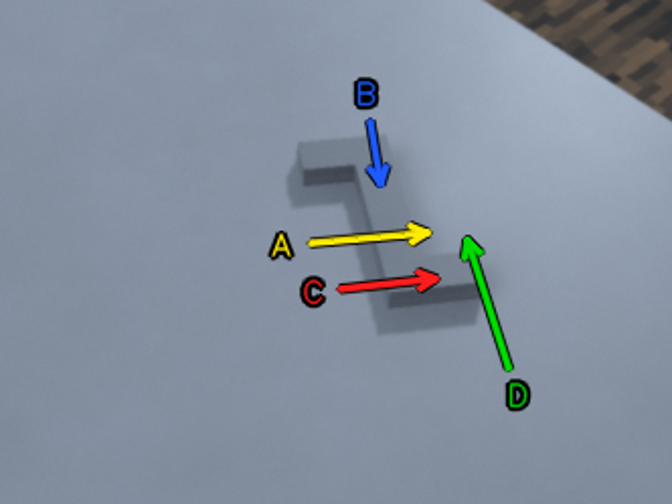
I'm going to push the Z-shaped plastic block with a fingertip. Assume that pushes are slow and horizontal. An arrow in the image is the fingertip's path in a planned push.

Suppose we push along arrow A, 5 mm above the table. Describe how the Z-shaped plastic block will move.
It slides, and turns counterclockwise by about 30° (seen from above).
